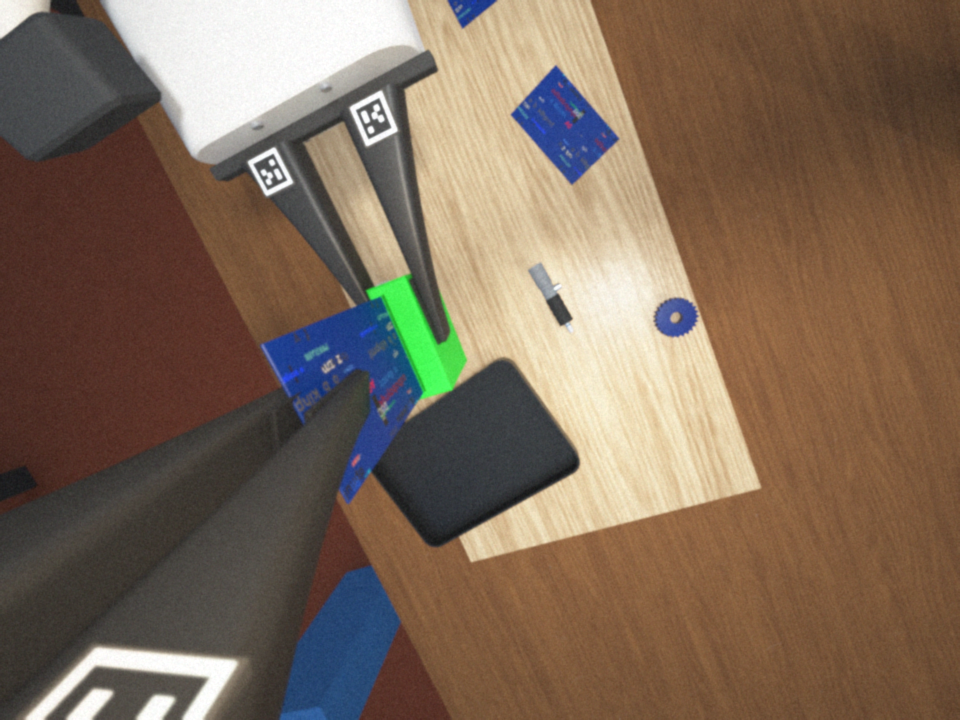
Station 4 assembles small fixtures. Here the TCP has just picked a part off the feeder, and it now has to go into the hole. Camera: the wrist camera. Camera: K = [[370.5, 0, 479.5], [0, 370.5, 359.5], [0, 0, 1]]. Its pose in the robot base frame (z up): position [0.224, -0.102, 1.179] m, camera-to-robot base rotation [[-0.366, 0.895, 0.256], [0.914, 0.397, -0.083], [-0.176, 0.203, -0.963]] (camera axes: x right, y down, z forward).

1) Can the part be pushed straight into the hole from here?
Yes. It's lined up and straight, so guide it straight in.
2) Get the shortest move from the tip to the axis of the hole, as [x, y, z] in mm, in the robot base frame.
[0.1, 0.1, 0.0]
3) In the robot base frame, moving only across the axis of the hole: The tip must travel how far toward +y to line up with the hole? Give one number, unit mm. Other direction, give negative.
0
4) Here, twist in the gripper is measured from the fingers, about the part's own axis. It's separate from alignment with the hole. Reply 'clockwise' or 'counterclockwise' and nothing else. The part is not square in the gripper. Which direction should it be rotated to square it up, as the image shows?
clockwise
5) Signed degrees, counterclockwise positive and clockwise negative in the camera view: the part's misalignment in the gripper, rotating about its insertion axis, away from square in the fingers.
23.8°
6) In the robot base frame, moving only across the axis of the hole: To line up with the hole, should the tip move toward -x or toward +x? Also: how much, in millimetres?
0 mm
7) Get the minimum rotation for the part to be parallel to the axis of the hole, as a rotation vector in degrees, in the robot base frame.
[0, 0, 0]
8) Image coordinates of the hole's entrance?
(404, 344)
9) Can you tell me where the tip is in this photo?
(402, 346)
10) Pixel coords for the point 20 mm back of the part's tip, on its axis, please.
(388, 358)
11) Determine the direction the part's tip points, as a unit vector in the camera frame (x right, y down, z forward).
[0.12, -0.31, 0.94]
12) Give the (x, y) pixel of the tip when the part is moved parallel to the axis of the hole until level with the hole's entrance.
(404, 344)
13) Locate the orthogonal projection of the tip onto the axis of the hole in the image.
(402, 346)
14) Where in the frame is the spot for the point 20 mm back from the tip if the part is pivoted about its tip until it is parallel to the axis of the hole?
(388, 358)
